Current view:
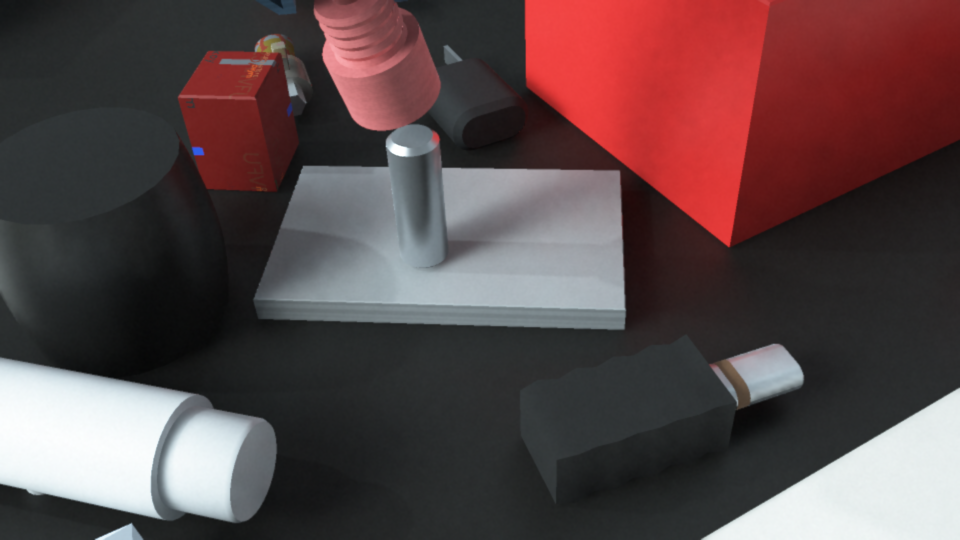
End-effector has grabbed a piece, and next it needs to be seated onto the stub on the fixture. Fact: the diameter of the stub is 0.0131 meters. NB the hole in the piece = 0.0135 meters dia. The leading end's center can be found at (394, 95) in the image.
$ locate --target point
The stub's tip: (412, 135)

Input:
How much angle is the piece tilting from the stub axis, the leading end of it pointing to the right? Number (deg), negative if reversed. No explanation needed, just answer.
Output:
13
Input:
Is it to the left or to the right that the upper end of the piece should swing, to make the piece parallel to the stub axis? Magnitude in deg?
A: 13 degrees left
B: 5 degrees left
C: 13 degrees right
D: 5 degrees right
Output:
C
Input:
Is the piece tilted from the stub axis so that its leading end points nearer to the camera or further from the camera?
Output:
further
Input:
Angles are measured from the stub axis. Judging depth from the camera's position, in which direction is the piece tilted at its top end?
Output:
Toward the camera's position
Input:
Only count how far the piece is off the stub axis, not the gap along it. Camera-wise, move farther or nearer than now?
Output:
Nearer
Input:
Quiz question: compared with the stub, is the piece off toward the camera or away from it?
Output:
Away from it
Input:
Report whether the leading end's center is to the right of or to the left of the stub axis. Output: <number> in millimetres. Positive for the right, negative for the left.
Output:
-3.0
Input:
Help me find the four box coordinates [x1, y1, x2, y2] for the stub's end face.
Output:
[391, 124, 432, 147]
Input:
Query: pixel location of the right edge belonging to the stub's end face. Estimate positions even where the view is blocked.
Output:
(432, 133)
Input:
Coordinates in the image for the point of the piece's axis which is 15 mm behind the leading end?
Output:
(373, 48)
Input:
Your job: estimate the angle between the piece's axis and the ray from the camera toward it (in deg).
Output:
49 degrees
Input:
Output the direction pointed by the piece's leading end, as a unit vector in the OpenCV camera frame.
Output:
[0.25, 0.56, 0.79]
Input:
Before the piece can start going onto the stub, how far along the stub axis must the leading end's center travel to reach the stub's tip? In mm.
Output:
11.0 mm
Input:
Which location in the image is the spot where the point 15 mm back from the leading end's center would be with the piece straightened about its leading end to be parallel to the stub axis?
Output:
(388, 38)
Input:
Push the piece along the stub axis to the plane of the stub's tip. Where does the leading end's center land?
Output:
(399, 134)
